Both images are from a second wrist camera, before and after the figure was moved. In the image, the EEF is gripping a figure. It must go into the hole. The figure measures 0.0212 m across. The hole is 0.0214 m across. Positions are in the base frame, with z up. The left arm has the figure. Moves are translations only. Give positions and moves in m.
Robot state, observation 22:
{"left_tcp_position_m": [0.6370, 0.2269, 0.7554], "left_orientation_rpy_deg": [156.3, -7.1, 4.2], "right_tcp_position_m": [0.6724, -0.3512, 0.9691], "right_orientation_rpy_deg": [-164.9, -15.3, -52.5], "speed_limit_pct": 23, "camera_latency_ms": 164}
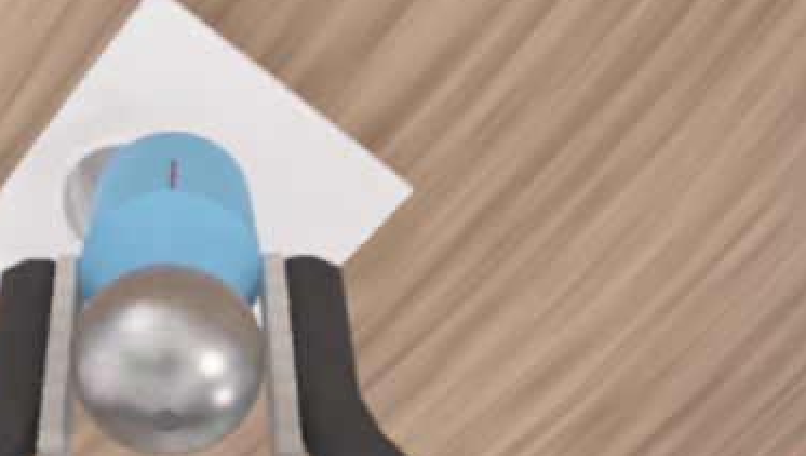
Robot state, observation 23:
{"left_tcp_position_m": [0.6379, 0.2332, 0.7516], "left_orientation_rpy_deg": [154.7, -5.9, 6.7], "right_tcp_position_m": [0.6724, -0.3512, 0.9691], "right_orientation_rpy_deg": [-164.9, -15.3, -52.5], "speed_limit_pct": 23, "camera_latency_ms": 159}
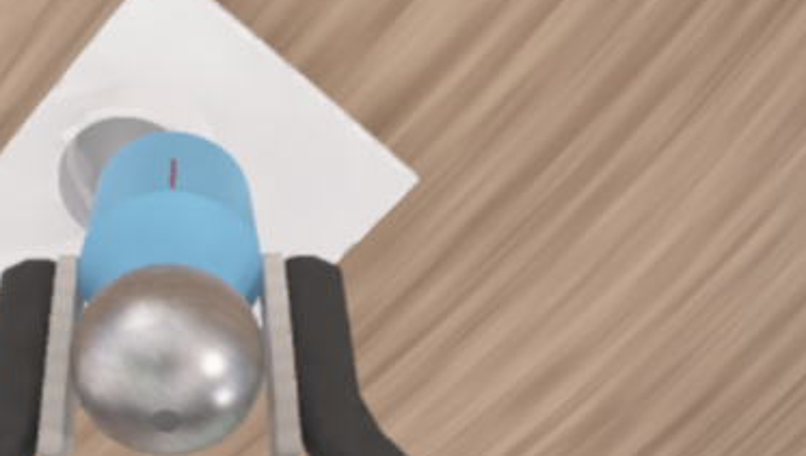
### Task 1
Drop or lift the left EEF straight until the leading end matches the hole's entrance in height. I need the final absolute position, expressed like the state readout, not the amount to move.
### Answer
[0.6379, 0.2332, 0.7412]
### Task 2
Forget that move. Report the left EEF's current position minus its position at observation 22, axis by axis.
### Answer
[0.0009, 0.0063, -0.0038]
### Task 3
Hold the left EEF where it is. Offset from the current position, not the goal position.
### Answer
[0.0000, 0.0000, 0.0000]
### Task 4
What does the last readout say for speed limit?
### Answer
23%
